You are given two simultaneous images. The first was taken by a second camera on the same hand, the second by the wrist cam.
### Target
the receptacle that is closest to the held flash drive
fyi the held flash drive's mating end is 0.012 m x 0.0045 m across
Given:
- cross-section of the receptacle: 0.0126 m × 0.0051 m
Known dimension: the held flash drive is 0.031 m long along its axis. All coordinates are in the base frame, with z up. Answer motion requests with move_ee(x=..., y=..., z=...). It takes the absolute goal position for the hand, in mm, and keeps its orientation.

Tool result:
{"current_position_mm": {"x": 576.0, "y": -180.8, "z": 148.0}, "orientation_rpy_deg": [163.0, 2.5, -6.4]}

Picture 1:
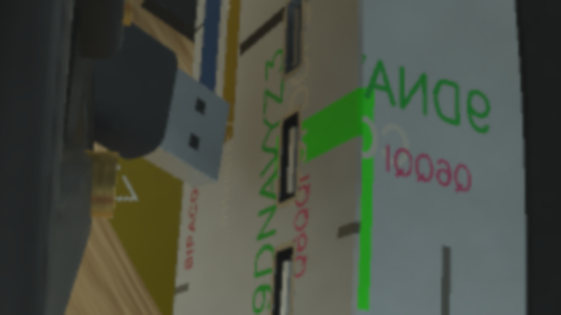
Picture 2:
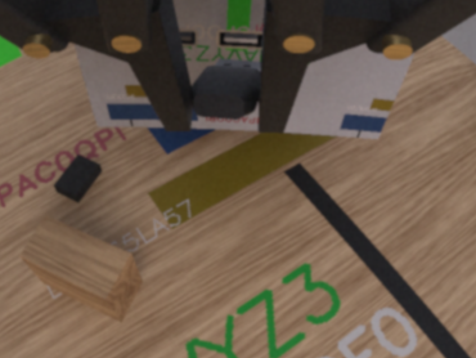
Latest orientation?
[163.0, 2.5, -6.4]
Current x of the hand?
576.0
